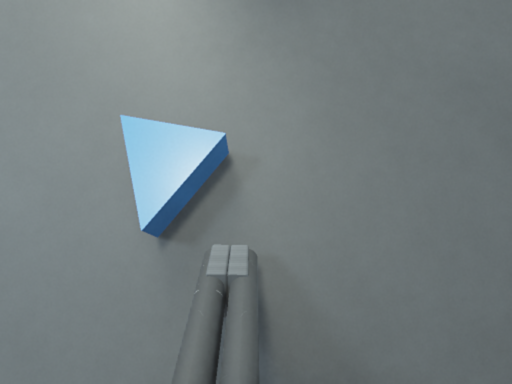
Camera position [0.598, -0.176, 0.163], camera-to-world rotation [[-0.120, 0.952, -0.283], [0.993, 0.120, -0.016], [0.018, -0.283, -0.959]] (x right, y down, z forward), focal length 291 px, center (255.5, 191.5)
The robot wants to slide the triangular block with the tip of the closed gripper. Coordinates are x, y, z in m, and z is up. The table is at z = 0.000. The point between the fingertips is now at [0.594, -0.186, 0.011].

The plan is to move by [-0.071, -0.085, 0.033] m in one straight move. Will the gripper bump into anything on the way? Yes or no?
Yes

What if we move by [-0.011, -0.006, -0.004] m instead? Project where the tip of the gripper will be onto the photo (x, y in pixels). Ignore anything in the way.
[222, 243]
